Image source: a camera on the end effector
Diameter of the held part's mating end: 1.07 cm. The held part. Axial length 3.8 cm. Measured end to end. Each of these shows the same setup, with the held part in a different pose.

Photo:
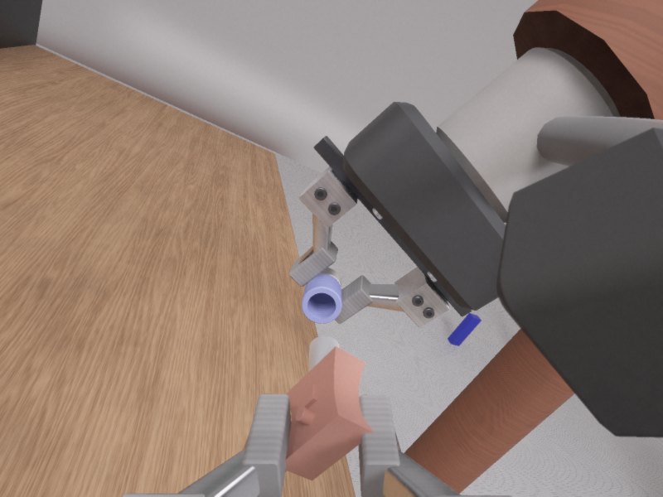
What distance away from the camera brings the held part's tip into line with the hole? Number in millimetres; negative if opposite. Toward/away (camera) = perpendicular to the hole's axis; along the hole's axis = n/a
-4
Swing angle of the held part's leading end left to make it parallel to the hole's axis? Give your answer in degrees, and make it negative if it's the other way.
-3
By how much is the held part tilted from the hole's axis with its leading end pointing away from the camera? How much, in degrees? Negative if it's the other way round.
-12
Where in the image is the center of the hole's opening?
(321, 306)

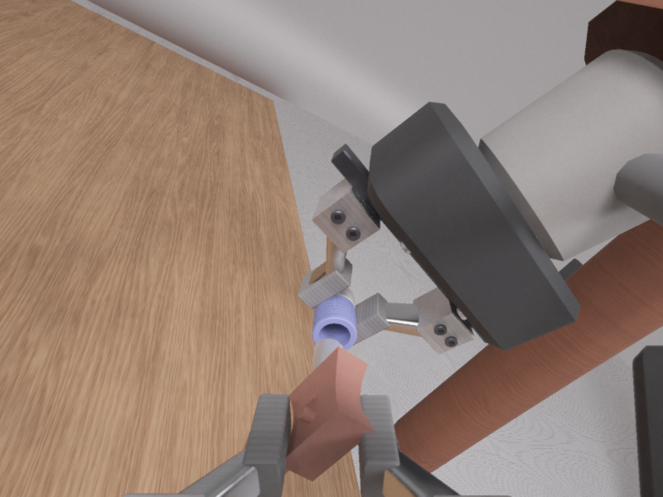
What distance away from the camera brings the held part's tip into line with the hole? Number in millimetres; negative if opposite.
0
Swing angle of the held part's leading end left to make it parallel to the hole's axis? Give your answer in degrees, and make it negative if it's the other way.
0
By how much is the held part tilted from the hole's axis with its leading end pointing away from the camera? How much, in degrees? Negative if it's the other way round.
0
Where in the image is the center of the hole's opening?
(334, 336)

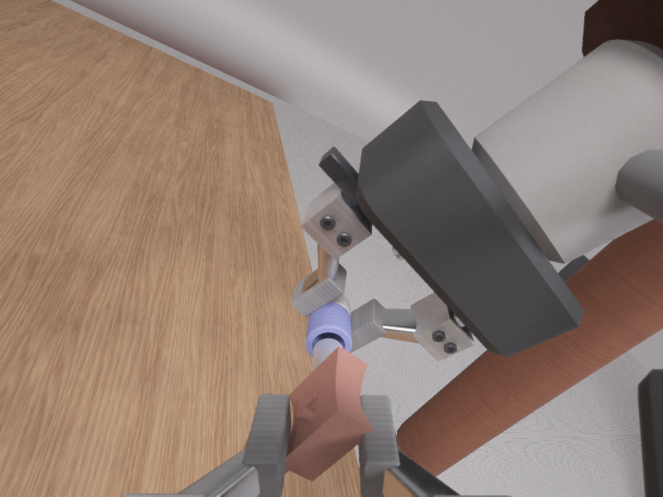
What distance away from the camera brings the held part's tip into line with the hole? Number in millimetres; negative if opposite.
0
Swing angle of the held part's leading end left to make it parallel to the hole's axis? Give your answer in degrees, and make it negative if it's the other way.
0
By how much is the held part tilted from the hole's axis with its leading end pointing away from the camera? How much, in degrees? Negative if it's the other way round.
0
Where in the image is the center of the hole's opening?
(328, 345)

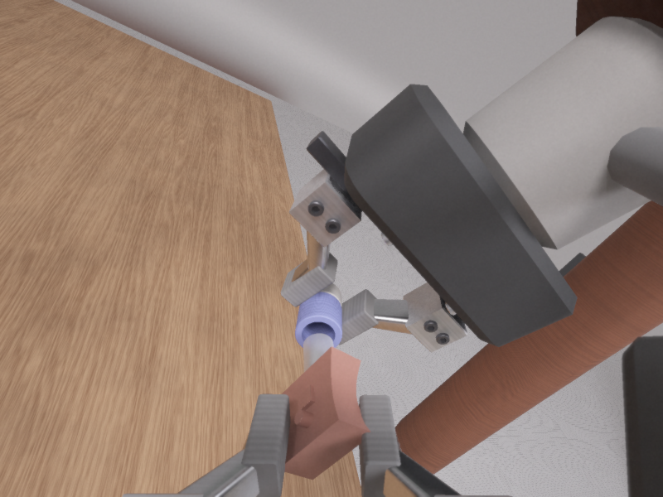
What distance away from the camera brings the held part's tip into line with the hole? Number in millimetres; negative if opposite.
-2
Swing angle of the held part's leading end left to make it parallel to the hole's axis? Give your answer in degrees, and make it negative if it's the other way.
-6
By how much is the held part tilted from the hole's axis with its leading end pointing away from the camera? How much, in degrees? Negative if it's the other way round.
-7
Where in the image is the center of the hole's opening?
(318, 335)
